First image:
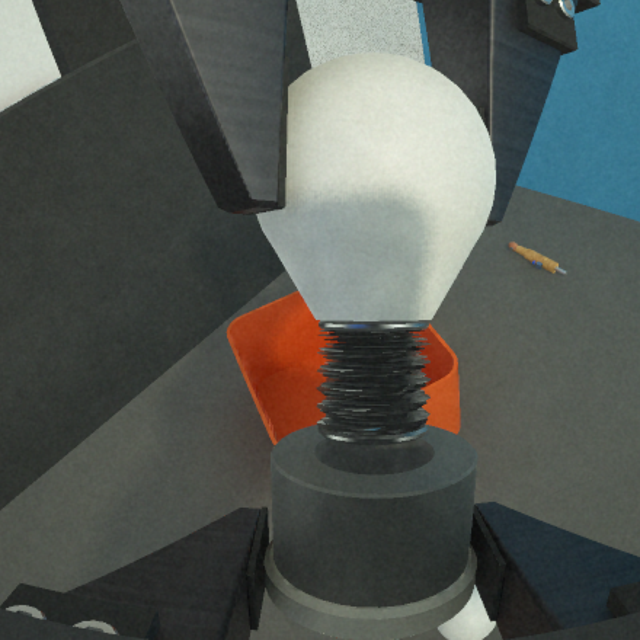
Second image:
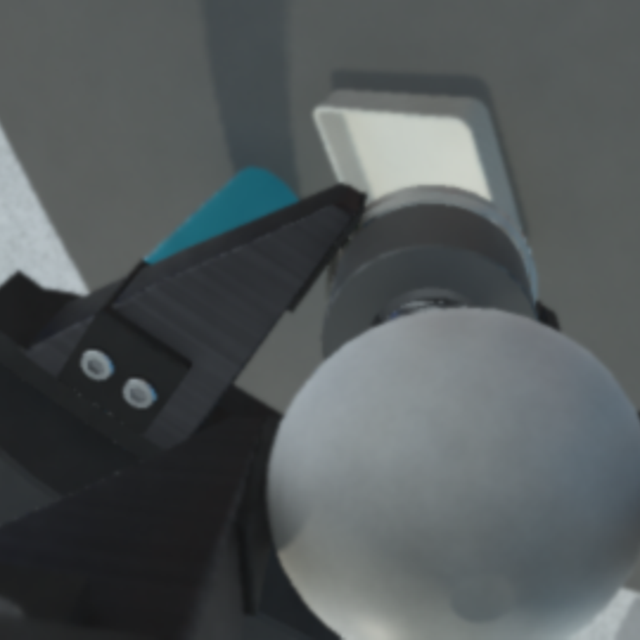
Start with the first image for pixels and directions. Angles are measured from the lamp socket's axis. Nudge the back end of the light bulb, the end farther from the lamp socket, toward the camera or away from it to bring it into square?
Toward the camera
